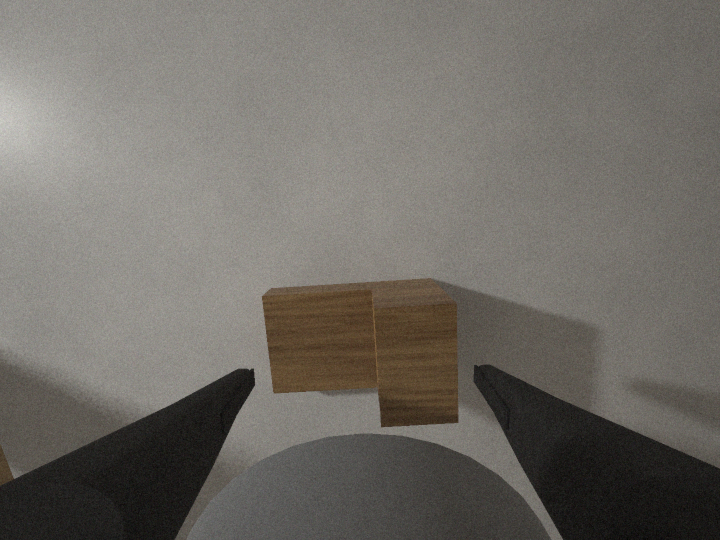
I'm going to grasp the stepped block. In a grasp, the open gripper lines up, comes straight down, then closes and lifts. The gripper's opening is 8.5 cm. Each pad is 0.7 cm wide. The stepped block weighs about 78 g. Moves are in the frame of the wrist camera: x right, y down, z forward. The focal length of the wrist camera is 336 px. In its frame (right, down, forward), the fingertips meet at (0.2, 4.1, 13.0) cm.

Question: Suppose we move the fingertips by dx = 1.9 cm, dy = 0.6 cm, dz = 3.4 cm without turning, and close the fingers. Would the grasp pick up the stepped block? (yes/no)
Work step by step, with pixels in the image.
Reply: Open fingertips: (314, 367) and (488, 364)
Their height above the table: 2.2 cm
Way in: clear.
The fingers overlap it by 2.7 cm from their tips.
Width at the pads: 3.2 cm
Once gripped, the pads press on it head-on.
Weight: about 78 g
Center of mass: (375, 340), 2.0 cm horizontally from the middle of where it's gripped
The pads can hold that.
Answer: yes
